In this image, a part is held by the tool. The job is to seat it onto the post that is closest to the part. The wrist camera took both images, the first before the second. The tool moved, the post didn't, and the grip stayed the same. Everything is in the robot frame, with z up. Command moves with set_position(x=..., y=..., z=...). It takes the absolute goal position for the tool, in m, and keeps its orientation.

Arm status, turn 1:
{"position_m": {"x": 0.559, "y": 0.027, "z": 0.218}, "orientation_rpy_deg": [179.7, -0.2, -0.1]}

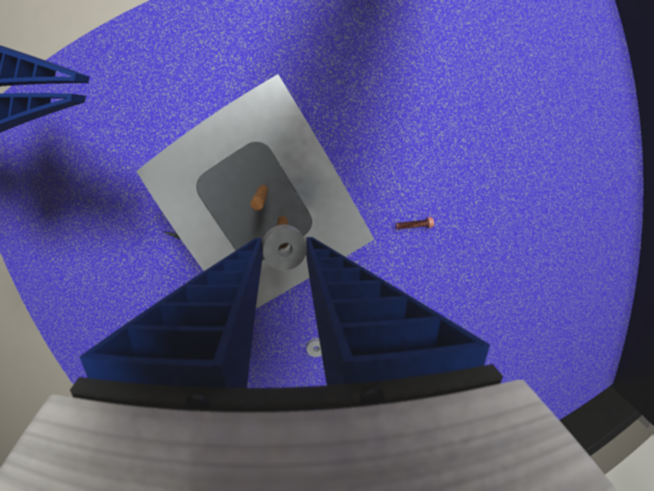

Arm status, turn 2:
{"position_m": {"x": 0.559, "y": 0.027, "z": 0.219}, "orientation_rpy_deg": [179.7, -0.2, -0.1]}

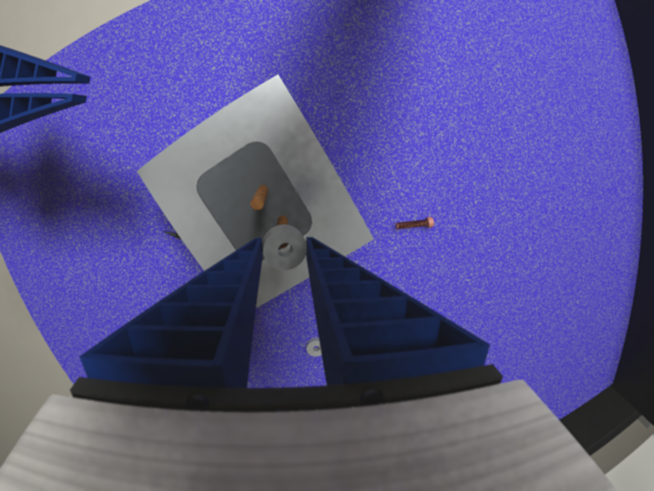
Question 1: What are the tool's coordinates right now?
{"x": 0.559, "y": 0.027, "z": 0.219}

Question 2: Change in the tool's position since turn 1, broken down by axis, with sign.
{"x": 0.000, "y": 0.000, "z": 0.001}

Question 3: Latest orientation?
[179.7, -0.2, -0.1]
